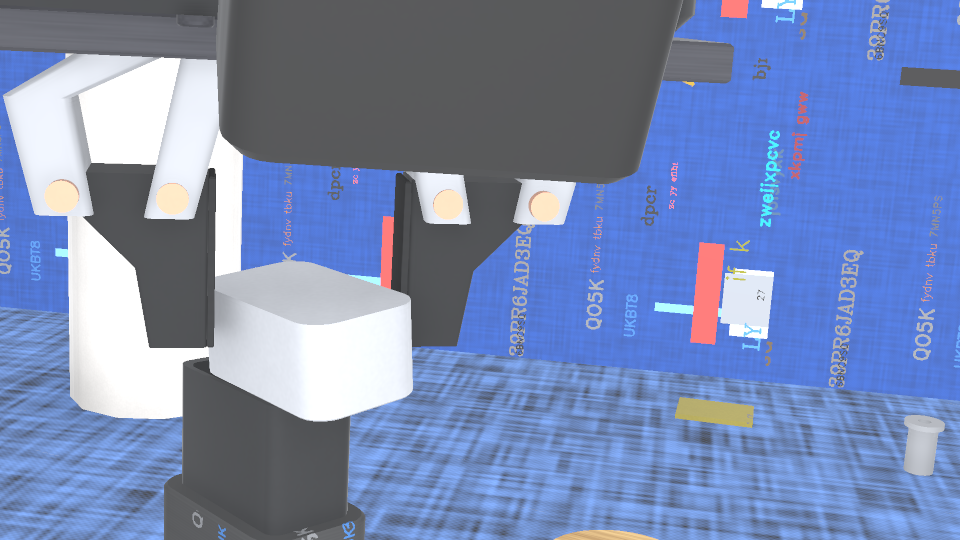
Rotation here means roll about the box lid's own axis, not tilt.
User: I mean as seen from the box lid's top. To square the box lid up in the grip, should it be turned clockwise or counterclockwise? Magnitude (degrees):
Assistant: clockwise, 30°
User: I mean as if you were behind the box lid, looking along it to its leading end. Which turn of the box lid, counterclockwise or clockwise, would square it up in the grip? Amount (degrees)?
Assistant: clockwise, 30°
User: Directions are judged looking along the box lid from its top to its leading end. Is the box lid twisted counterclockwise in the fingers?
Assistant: yes
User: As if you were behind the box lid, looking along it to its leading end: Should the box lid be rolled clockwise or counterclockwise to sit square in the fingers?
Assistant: clockwise
